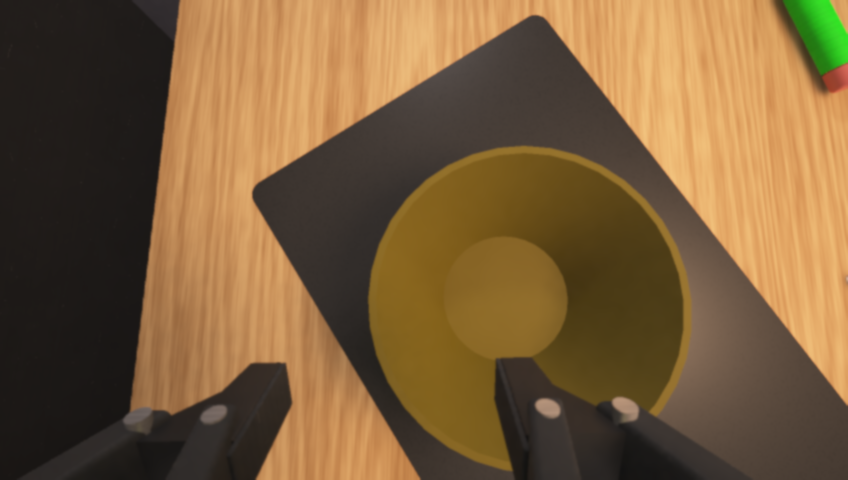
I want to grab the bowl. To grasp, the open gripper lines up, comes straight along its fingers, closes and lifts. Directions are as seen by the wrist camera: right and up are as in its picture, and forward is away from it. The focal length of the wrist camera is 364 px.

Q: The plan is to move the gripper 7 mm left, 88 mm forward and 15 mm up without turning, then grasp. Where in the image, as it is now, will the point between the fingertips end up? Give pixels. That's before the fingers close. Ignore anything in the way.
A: (392, 283)

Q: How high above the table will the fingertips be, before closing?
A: 38 mm

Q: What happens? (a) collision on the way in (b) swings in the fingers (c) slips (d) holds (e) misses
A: b
